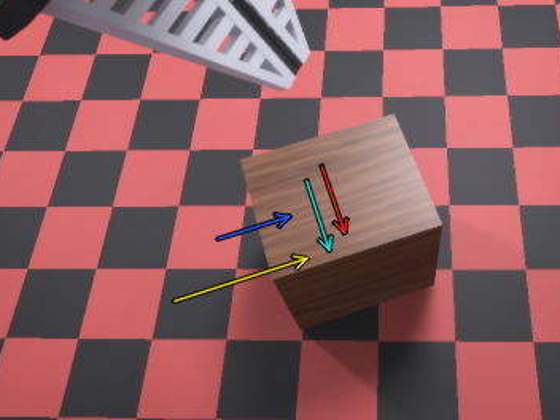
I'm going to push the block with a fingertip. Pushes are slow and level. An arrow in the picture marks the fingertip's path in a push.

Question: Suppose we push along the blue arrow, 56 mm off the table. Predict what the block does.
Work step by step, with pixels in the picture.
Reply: The push goes from [217, 239] to [289, 216].
In the picture, it goes mostly right.
The center of mass is at [344, 227]. Projected to the push's height, it's at [339, 201].
The push's line passes through the center of mass.
Pushing right, through the center of mass, slides it with almost no turn.
Answer: It slides along with almost no turn.
